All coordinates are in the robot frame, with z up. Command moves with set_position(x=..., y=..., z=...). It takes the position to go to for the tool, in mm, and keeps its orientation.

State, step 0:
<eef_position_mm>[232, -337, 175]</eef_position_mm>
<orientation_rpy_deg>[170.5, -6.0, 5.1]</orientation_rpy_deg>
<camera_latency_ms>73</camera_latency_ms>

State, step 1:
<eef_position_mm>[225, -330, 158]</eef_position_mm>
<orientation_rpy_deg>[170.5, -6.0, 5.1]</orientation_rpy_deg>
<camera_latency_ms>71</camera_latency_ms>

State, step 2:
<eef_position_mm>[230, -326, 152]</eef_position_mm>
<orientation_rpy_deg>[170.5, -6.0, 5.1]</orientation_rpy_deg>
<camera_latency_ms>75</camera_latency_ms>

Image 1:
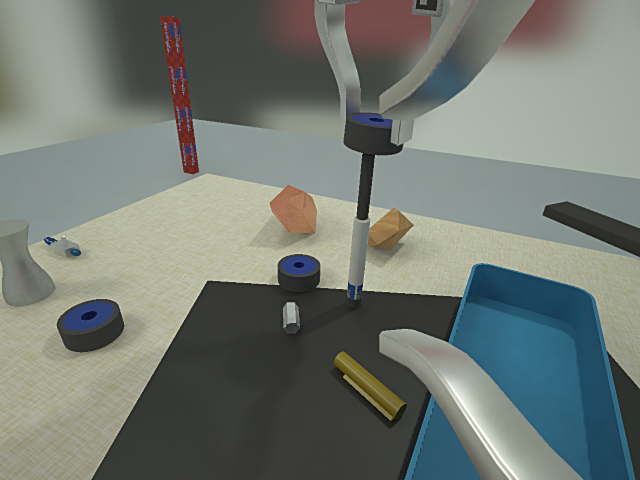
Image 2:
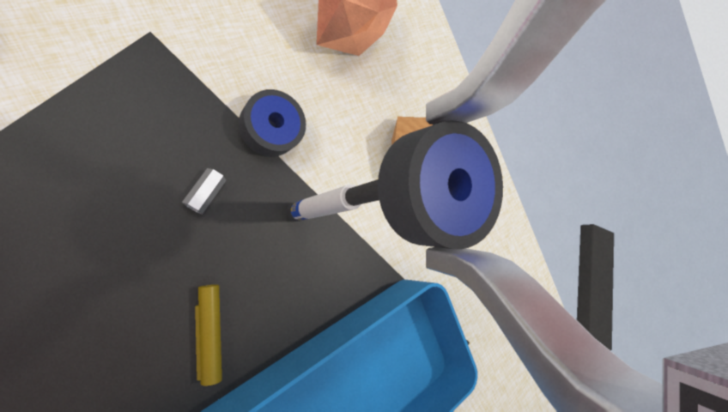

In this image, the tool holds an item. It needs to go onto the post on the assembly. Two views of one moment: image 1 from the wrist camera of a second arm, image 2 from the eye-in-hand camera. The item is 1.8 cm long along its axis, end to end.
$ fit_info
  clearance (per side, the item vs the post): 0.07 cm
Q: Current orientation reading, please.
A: [170.5, -6.0, 5.1]
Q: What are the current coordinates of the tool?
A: [230, -326, 152]
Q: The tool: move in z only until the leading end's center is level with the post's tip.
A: set_position(x=230, y=-326, z=146)
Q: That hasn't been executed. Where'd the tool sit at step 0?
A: [232, -337, 175]
